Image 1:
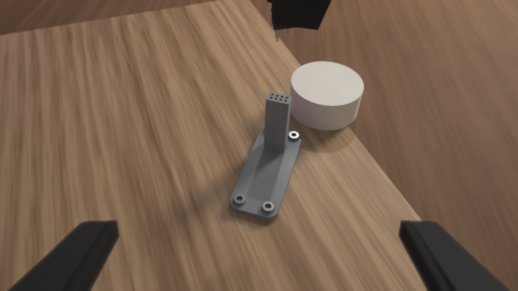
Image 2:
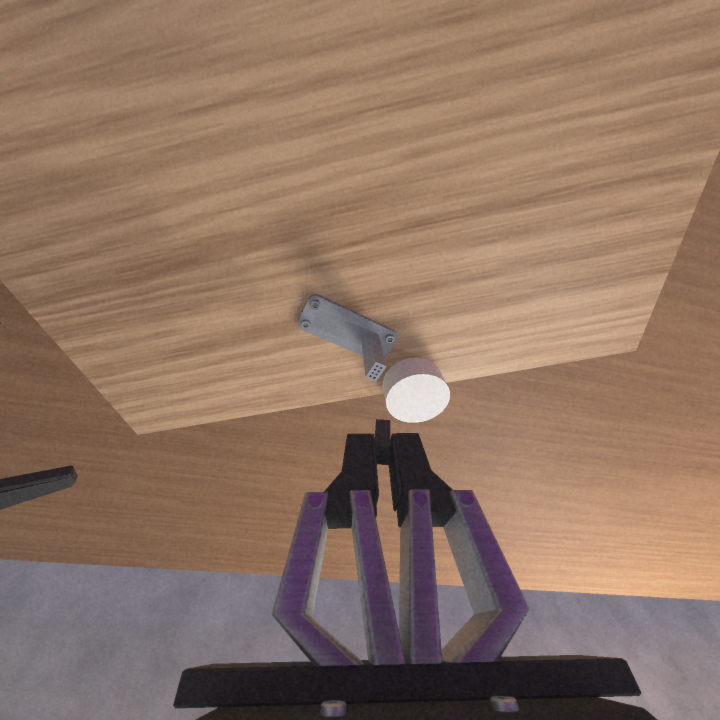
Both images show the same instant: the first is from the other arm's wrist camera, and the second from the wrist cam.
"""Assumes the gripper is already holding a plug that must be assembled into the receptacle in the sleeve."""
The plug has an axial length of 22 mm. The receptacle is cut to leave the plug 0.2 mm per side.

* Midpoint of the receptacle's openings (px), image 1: (278, 97)
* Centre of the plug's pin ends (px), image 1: (285, 38)
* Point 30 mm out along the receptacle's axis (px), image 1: (282, 46)
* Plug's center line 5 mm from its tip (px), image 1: (285, 29)
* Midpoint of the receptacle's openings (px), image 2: (375, 372)
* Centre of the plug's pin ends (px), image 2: (382, 417)
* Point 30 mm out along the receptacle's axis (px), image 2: (382, 409)
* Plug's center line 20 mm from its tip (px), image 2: (382, 451)
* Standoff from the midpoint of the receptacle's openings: 34.6 mm
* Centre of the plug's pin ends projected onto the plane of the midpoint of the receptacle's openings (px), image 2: (375, 373)
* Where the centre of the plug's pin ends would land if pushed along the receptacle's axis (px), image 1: (280, 98)

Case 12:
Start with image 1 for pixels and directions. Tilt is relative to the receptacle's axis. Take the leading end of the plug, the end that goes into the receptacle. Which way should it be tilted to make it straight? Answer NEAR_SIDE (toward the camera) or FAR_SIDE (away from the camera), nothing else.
NEAR_SIDE

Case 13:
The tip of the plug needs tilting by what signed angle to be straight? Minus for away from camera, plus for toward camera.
+8°

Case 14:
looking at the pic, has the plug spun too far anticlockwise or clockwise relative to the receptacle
anticlockwise

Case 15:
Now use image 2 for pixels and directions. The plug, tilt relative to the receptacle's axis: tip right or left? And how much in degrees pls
Right, 7°

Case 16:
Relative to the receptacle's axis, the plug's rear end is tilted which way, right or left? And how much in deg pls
Left, 7°
